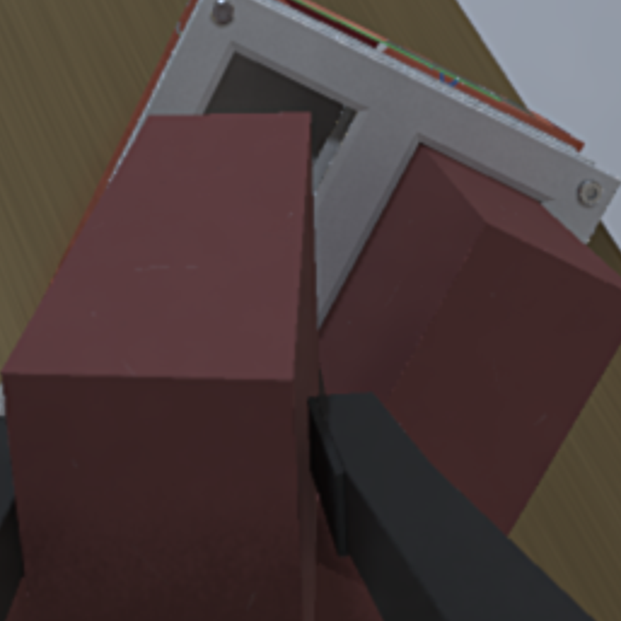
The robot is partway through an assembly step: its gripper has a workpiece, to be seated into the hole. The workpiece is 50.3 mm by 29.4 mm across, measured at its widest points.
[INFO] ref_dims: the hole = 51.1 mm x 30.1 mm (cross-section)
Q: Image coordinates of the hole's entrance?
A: [244, 184]
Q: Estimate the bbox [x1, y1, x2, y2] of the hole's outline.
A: [132, 51, 359, 313]
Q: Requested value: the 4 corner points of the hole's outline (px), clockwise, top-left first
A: [234, 51], [359, 112], [253, 313], [132, 254]
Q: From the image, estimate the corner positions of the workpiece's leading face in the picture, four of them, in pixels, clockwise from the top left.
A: [148, 115], [310, 112], [319, 365], [167, 362]
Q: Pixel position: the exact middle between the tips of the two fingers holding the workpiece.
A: [179, 440]
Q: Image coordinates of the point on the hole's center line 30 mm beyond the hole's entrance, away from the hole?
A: [246, 226]
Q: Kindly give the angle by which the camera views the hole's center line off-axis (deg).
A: 15
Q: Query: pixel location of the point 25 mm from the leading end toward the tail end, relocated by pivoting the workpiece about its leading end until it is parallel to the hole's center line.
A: [236, 293]
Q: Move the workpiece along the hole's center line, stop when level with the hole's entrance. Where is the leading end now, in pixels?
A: [234, 192]
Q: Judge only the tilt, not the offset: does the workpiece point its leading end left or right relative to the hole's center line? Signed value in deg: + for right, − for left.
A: 6
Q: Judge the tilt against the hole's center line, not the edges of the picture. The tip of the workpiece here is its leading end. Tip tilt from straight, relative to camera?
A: 6° toward the camera.
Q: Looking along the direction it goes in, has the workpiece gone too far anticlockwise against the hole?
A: Yes
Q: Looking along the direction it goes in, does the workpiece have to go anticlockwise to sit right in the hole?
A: No
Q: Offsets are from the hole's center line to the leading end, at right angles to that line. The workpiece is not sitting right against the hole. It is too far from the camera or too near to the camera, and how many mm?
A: Too far from the camera, by 1.6 mm.
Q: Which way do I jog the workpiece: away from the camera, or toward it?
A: toward
